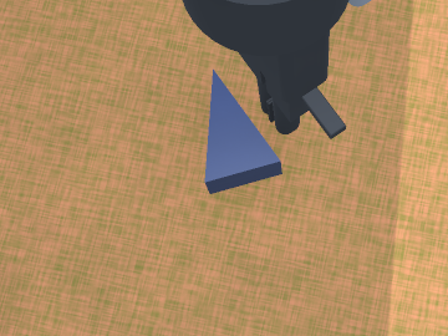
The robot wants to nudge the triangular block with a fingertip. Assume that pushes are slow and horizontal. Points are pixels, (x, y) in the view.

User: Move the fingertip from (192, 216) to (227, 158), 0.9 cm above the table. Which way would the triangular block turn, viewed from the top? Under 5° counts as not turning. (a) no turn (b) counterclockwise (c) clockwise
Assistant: a
